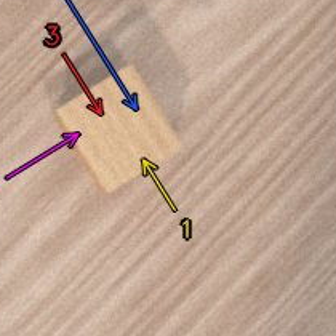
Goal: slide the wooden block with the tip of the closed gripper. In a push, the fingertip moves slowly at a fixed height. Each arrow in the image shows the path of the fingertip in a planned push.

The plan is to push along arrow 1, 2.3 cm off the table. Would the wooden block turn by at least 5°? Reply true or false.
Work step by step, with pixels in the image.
The push goes from [175, 210] to [143, 160].
In the image, it goes mostly up.
The center of mass is at [115, 132]. Projected to the push's height, it's at [118, 129].
The push's line passes through the center of mass.
Pushing up, through the center of mass, slides it with almost no turn.
Answer: false
